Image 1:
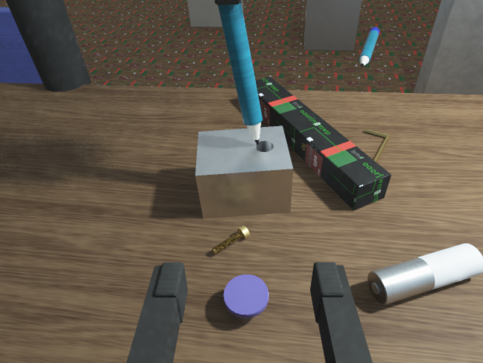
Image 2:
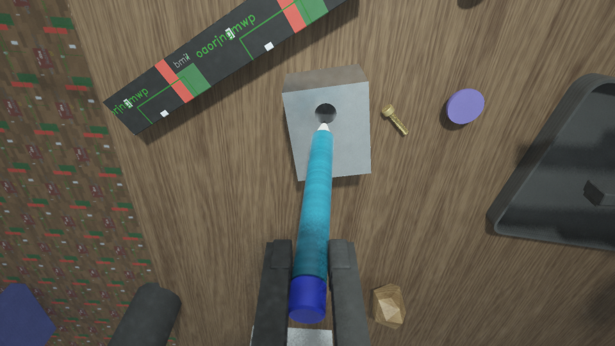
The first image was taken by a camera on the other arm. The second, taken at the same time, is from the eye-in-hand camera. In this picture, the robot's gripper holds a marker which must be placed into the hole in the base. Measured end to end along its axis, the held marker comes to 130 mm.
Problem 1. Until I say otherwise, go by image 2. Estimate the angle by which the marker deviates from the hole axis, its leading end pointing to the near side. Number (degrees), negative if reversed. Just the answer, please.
+8
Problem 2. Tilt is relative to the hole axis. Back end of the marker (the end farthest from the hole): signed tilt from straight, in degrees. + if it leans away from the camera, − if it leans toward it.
8°
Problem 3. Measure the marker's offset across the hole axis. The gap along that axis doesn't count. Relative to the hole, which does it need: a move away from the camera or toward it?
toward
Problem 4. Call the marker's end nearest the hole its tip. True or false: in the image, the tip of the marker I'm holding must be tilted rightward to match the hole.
False
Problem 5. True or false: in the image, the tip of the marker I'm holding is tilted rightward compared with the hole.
True
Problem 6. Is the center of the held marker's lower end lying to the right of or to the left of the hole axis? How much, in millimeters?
1.4 mm left
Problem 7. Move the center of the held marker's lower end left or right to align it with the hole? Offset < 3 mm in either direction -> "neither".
neither
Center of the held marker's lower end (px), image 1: (257, 144)
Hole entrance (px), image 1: (264, 146)
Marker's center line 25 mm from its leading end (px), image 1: (251, 115)
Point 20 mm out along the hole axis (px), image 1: (264, 124)
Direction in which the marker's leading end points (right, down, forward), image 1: [0.19, 0.79, 0.58]
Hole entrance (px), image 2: (325, 113)
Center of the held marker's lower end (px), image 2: (324, 121)
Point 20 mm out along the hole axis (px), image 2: (327, 126)
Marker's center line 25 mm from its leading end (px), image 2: (322, 143)
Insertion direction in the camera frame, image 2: [0.00, -0.55, 0.84]
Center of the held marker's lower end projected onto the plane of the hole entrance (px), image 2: (324, 120)
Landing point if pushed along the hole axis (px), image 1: (257, 145)
